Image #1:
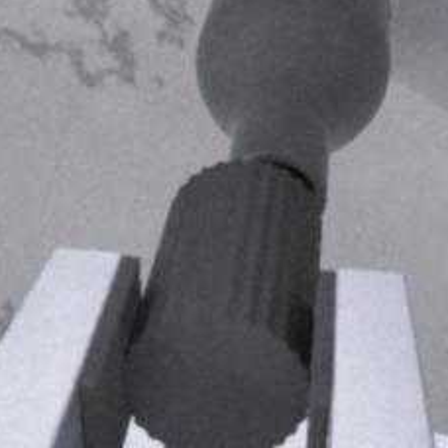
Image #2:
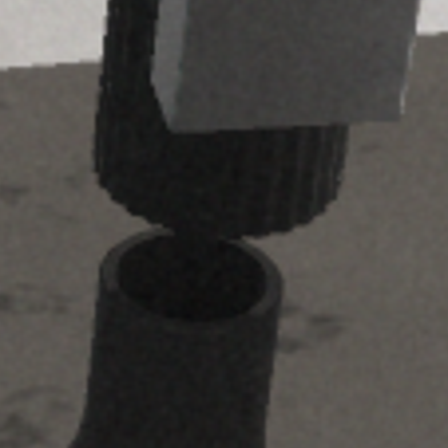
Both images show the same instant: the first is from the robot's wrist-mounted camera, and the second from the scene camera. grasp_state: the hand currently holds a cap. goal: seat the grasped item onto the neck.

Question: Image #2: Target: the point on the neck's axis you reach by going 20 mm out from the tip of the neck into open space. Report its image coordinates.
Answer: (213, 95)
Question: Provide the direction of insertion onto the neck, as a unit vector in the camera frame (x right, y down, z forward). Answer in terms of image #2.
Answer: [-0.04, 0.73, 0.68]
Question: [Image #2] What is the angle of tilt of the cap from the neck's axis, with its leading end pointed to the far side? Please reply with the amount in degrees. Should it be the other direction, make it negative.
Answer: 0
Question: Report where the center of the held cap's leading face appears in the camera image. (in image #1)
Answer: (245, 224)
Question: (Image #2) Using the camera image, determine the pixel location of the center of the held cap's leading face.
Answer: (216, 168)
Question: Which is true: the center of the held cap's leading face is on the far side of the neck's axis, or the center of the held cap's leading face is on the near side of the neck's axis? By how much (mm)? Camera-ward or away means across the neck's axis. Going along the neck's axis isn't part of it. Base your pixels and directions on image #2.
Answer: 3.8 mm to the far side
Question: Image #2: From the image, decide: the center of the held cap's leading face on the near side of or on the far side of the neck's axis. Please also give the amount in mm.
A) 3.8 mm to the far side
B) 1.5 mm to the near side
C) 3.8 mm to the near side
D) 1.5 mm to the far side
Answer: A
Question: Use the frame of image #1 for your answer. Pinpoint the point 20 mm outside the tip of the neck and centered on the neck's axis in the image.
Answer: (261, 285)
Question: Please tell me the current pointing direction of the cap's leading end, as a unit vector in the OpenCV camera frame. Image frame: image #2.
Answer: [-0.04, 0.73, 0.68]
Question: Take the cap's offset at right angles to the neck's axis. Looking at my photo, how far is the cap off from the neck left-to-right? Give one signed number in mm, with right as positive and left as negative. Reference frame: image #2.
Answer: +1.1 mm
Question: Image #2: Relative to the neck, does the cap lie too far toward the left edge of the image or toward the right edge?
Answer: It lies too far toward the right edge.
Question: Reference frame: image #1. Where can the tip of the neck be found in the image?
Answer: (273, 198)
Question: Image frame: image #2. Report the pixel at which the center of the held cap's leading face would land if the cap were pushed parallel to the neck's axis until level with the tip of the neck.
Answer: (206, 254)
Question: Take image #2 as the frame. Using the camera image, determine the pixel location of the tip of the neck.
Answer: (191, 277)
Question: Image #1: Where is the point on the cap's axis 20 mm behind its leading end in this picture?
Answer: (227, 322)
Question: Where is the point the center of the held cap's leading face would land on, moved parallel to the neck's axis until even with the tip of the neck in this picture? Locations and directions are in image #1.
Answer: (252, 185)
